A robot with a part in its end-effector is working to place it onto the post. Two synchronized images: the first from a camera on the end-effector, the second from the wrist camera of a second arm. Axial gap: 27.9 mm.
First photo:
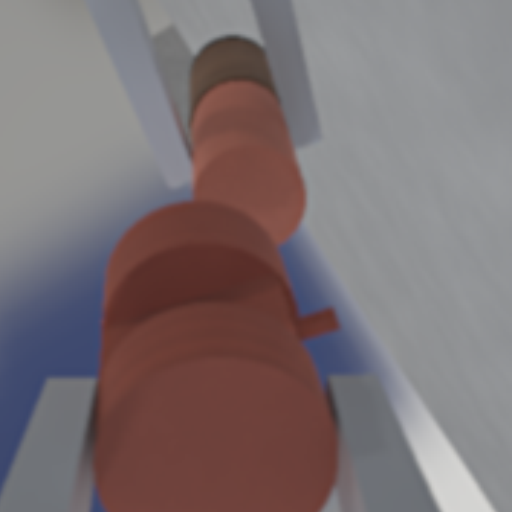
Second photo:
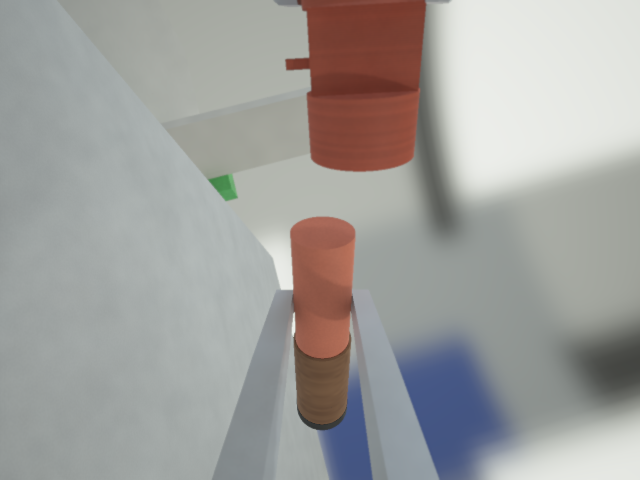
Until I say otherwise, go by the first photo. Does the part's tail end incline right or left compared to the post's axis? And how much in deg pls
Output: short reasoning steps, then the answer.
Leading end at (195, 284)
50 mm back along its center line: (214, 441)
If it were straight, that would be at (194, 441)
The difference has a component of 19.2 px right
At about 7.24 px/mm, that's 19.2 / 7.24 = 2.7 mm
Its tail end leans asin(2.7 / 50) = 3° that way, so its leading end points left
=> 3° right

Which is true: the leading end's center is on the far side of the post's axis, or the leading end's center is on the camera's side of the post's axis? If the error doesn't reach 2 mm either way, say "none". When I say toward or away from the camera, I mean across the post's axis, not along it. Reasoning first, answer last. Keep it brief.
The first photo: leading end at (195, 284), post at (249, 200)
The second photo: leading end at (361, 154), post at (322, 231)
Let g be the gap along the axis, d the offset away from the first photo's camera, and s the offset to the right in the first photo
s ≈ -11.6 mm
In the first photo it looks 13.9 mm out along the axis: 0.36 g + 0.93 d + 0.08 s = 13.9
In the second photo it looks 25.3 mm out along the axis: 0.86 g + 0.49 d + 0.12 s = 25.3
Solving: g = 28.2 mm, d = 5.0 mm
=> far side

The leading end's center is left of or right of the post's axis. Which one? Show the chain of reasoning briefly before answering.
Leading end at (195, 284), post at (249, 200)
Gap along the axis ≈ 27.9 mm
Pushed straight on, it lands at (195, 227)
Its miss has a component of 55.4 px left
Scale that way ≈ 4.76 px/mm
Offset = 55.4 / 4.76 = 11.6 mm
=> left

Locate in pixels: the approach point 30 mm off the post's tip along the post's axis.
(257, 259)

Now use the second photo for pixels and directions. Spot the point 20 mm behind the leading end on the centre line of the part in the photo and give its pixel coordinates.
(362, 88)

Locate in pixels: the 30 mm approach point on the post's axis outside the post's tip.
(323, 150)

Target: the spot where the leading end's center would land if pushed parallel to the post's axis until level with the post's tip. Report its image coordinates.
(356, 228)
